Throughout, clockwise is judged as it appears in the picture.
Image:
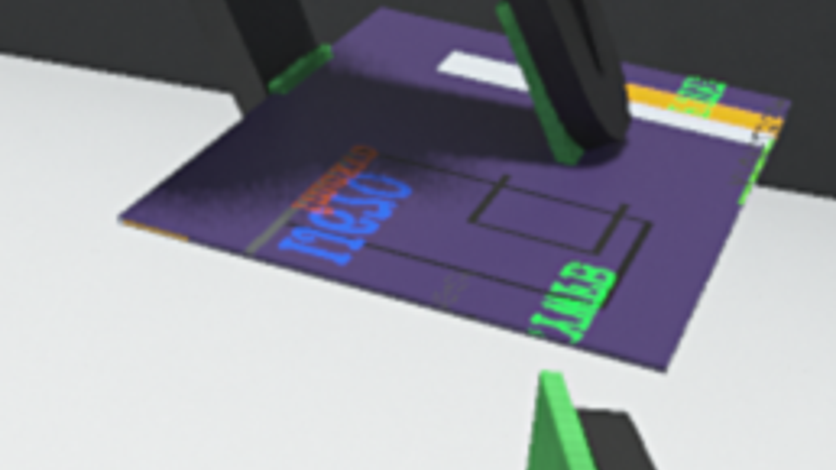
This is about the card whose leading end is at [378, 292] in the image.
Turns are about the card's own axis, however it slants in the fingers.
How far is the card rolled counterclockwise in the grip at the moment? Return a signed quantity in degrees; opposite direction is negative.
-32

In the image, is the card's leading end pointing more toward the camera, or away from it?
toward

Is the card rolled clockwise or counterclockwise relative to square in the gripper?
clockwise
